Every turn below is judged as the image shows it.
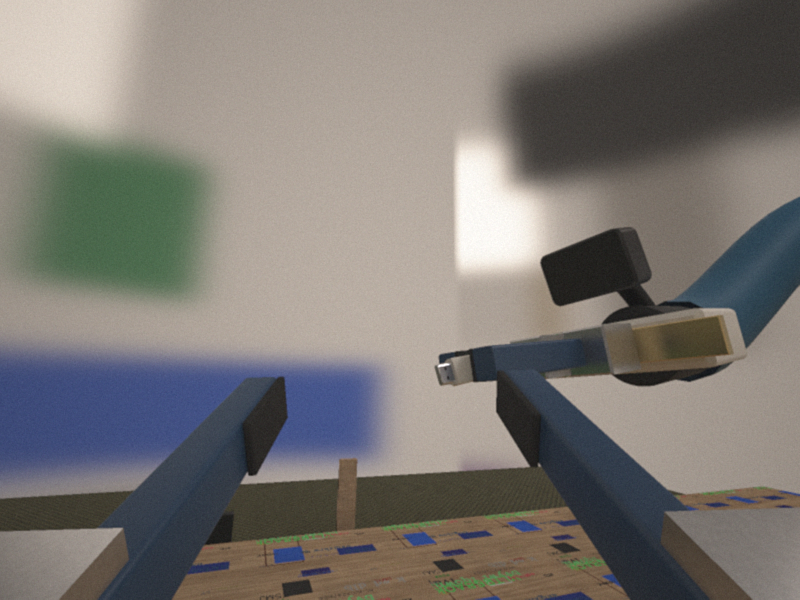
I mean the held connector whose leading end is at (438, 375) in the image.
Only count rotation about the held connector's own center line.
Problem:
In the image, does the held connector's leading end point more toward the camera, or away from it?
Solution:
Toward

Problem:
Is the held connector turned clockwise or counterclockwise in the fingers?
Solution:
Counterclockwise

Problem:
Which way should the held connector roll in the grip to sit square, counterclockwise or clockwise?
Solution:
Clockwise
